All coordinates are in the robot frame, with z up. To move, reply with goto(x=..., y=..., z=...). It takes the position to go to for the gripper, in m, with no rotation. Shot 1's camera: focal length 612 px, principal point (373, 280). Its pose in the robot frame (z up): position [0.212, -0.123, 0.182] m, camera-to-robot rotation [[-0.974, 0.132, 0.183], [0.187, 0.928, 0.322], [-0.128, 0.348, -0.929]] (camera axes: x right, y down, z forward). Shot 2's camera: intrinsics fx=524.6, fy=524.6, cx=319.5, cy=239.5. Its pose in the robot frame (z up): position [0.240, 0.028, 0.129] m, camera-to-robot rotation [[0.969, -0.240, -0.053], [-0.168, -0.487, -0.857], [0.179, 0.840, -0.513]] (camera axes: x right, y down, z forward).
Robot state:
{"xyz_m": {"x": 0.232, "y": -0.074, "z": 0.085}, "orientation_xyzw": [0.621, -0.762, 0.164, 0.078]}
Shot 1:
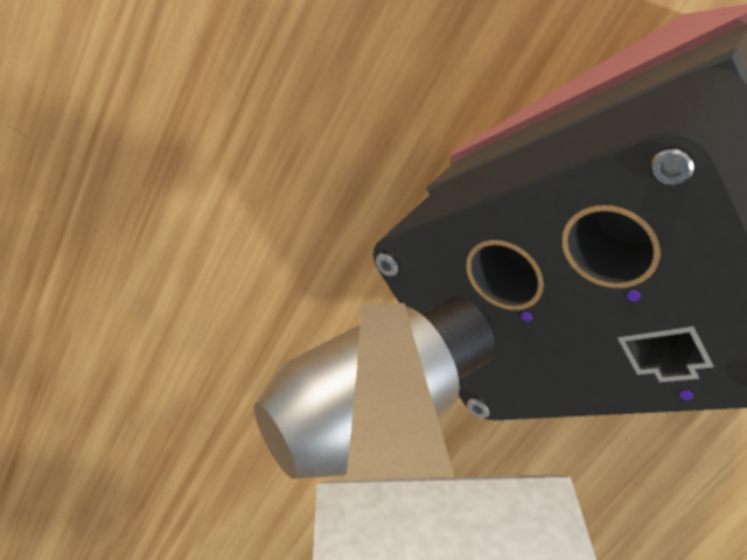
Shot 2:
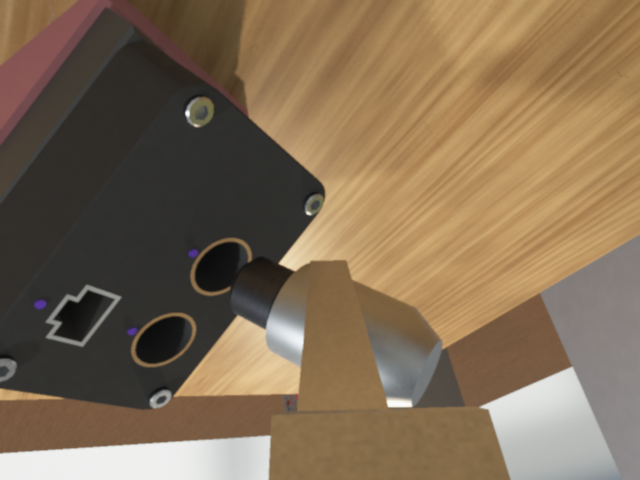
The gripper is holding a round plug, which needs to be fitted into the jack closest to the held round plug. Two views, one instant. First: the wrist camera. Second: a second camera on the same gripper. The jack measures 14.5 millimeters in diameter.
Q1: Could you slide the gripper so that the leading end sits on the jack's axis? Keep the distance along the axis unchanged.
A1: goto(x=0.231, y=-0.078, z=0.086)
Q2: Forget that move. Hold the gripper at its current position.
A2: goto(x=0.232, y=-0.074, z=0.085)
